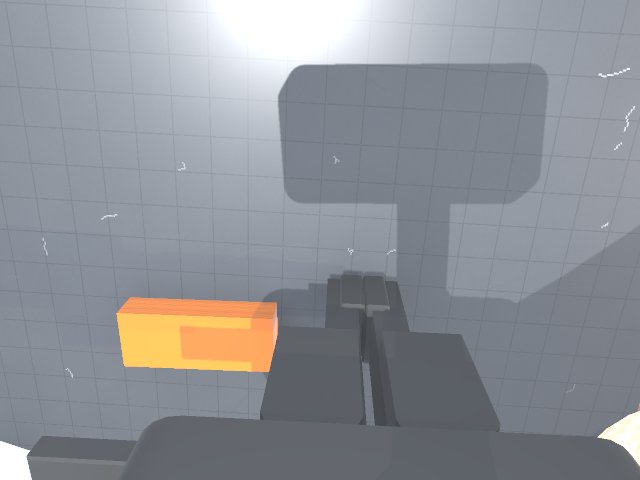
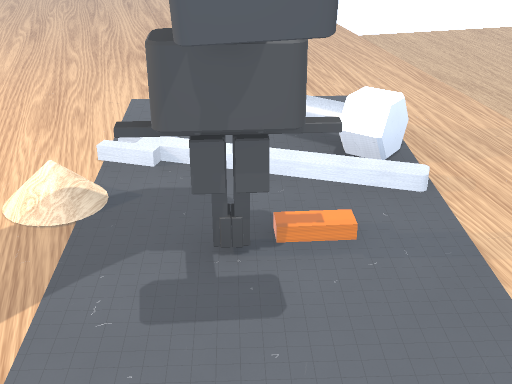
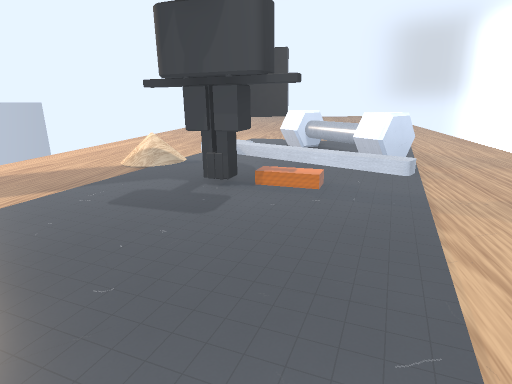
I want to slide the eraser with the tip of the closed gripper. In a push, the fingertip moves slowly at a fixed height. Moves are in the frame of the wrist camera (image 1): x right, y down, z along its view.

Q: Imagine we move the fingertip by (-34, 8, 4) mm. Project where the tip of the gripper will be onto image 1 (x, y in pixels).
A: (256, 323)

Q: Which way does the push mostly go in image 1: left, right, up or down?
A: left

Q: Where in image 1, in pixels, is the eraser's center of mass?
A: (200, 334)

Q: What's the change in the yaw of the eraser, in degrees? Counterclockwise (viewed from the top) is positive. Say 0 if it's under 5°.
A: 0
